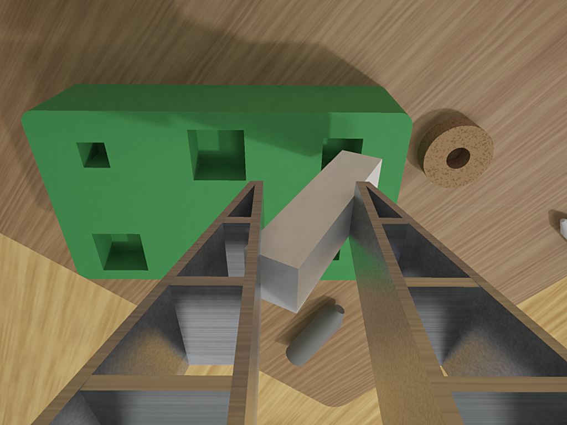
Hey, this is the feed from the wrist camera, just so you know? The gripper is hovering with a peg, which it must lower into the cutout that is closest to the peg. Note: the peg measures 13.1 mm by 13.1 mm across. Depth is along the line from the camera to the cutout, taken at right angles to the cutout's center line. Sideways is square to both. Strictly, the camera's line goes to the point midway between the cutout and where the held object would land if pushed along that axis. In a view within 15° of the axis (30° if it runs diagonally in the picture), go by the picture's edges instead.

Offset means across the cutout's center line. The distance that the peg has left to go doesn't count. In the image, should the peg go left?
Yes

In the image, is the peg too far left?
No

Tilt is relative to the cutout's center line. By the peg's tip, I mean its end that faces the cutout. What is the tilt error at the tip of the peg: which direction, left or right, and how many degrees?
Right, 27°

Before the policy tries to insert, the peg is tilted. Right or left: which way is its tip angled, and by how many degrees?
Right, 27 degrees

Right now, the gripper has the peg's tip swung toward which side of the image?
Right
